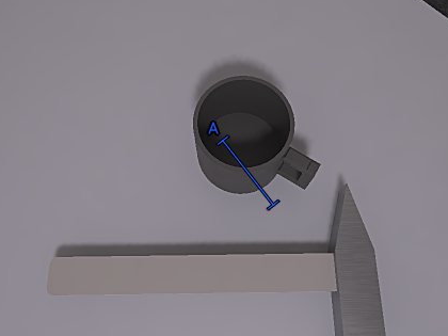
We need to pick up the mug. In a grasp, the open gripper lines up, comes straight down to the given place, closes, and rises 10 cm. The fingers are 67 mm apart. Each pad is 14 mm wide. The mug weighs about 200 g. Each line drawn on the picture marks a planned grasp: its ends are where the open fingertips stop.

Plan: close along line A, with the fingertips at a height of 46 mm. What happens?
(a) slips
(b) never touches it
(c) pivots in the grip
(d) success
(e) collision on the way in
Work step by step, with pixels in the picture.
Open fingertips: (222, 140) and (273, 204)
Way in: clear.
The fingers overlap it by 34 mm from their tips.
Width at the pads: 9 mm
Once gripped, the pads press on it about 10° from head-on.
Weight: about 200 g
Center of mass: (247, 143), 34 mm horizontally from the middle of where it's gripped
The pads can hold that.
Answer: d
